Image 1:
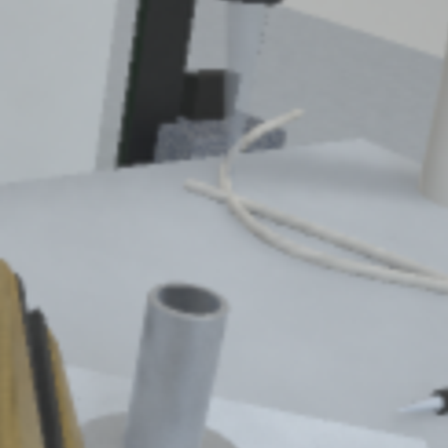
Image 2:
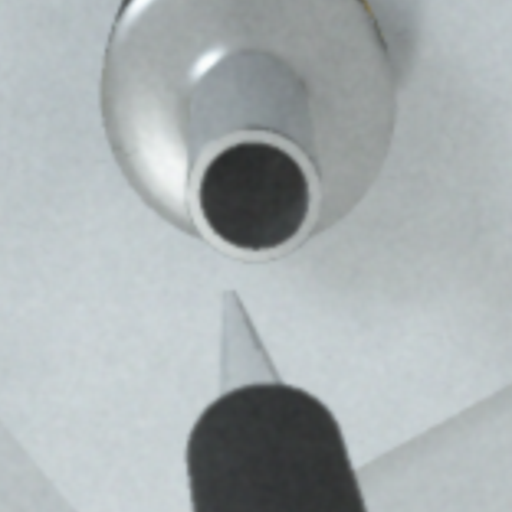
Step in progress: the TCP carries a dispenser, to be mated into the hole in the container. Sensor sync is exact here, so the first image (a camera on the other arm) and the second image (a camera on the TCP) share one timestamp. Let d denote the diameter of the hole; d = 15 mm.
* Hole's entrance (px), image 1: (188, 299)
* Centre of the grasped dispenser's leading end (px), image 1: (229, 179)
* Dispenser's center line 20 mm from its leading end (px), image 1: (239, 89)
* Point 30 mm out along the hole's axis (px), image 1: (210, 176)
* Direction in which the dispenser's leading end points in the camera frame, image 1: [-0.06, 0.94, 0.33]
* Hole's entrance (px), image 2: (254, 197)
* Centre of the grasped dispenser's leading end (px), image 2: (230, 297)
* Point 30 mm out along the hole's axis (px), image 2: (258, 278)
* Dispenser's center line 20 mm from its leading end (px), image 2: (246, 367)
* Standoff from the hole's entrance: 29.9 mm
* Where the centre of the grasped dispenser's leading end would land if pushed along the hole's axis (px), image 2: (229, 214)
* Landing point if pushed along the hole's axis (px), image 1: (207, 302)
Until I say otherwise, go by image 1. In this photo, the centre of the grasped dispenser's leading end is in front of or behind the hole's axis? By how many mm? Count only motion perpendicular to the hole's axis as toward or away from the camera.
0.0 mm
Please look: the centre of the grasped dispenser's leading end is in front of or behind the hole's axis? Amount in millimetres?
0.0 mm
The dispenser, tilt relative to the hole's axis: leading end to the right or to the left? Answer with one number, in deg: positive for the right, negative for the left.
+4
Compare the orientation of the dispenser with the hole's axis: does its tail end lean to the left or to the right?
Left
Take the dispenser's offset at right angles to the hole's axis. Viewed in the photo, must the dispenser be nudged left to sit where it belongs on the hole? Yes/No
Yes
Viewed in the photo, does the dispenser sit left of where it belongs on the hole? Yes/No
No
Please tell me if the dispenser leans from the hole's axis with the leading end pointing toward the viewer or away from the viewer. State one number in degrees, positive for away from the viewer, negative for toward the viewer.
-3
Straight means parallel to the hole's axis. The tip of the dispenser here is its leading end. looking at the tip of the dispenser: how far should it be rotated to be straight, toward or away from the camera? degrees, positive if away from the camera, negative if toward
+3°
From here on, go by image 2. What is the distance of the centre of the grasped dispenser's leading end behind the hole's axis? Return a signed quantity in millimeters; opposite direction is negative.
+2.3
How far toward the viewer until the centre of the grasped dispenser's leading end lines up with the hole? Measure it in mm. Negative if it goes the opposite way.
+2.3
